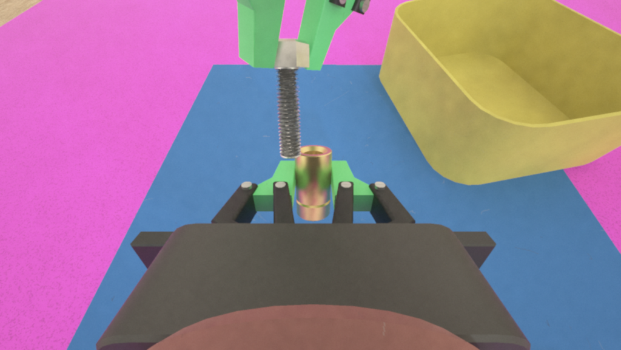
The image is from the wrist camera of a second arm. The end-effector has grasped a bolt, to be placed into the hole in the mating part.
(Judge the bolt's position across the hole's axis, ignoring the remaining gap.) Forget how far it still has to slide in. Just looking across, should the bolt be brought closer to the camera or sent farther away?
farther away
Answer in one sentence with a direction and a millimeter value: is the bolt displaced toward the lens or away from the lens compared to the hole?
It is displaced 8.9 mm toward the lens.
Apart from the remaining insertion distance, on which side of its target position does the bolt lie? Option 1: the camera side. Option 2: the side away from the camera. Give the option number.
1
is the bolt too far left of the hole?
yes
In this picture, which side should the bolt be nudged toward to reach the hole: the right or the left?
It should be nudged toward the right.
